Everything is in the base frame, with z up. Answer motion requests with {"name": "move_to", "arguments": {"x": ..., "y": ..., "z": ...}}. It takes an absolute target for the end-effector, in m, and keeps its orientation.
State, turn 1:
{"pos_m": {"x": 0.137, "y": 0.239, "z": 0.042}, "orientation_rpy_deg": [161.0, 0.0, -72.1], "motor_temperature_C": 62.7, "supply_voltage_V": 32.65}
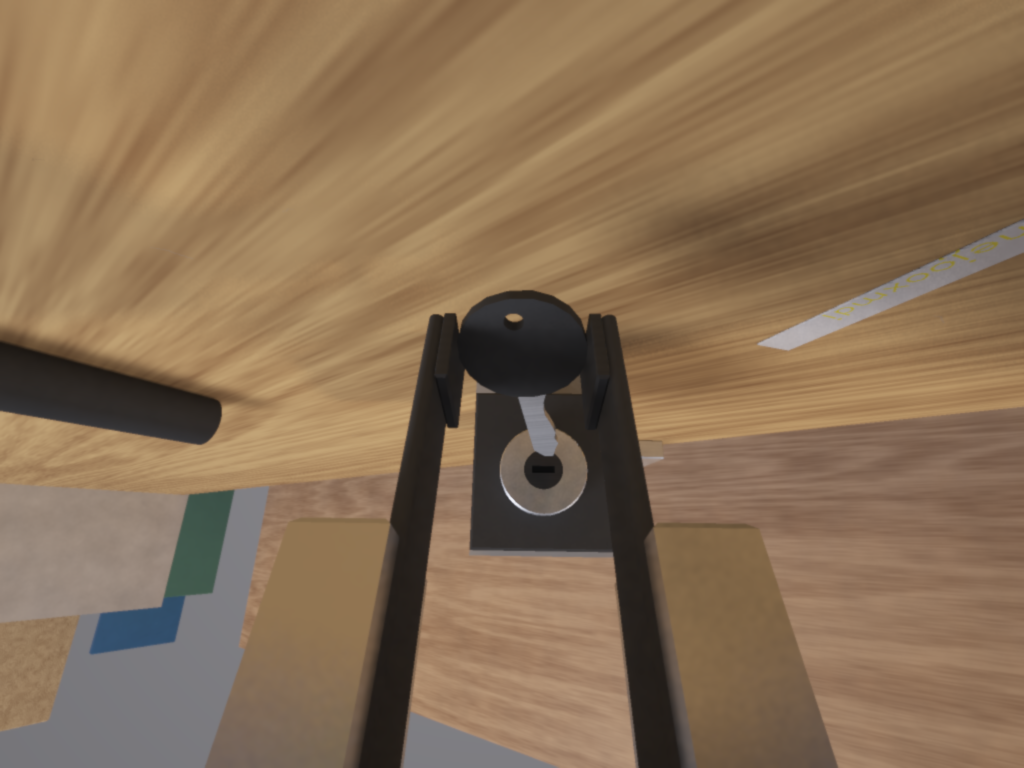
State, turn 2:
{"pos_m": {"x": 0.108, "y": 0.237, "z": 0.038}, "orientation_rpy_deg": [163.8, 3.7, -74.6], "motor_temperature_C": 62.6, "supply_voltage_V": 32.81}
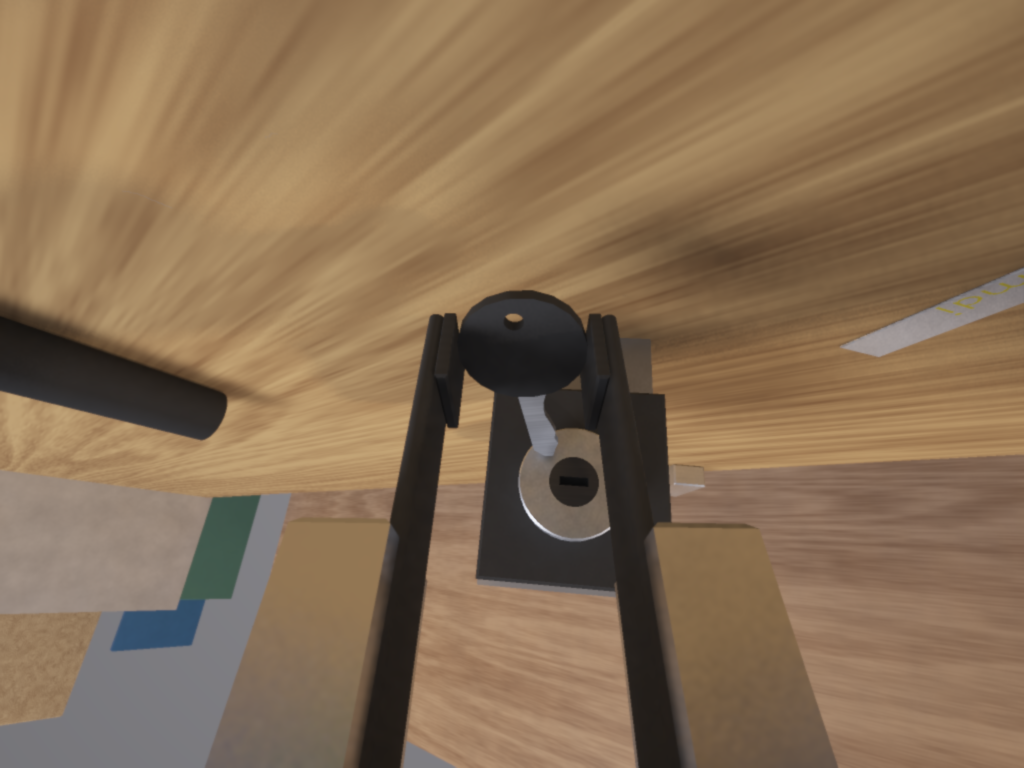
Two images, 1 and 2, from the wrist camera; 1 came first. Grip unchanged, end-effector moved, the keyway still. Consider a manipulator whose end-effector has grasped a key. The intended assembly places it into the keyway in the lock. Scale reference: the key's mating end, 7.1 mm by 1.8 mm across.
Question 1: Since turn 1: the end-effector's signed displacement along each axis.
{"x": -0.029, "y": -0.002, "z": -0.004}
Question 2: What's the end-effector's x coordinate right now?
0.108 m
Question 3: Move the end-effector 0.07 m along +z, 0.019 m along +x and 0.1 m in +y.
{"name": "move_to", "arguments": {"x": 0.127, "y": 0.337, "z": 0.108}}
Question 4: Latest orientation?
[163.8, 3.7, -74.6]
